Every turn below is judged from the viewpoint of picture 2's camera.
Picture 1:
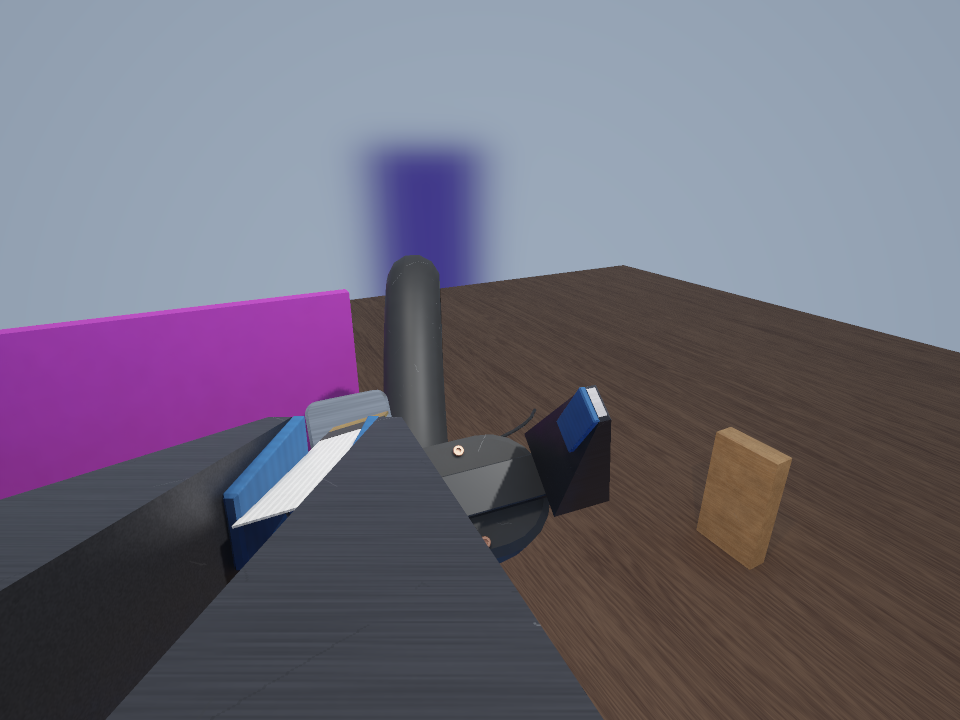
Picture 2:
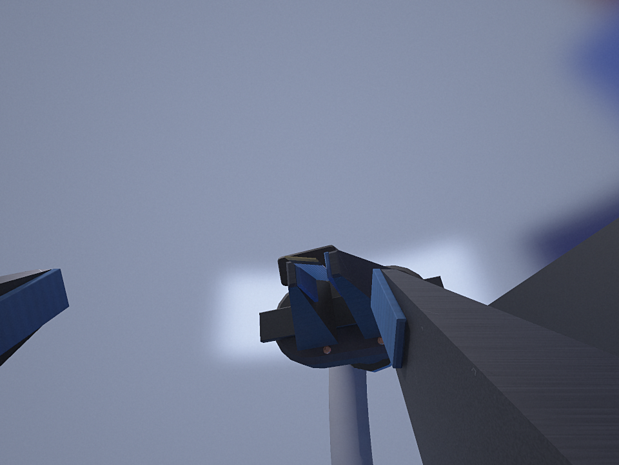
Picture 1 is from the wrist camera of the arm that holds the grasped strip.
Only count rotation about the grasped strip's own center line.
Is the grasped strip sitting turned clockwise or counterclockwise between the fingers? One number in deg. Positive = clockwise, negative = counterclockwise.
17

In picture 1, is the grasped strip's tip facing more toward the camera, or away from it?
Away
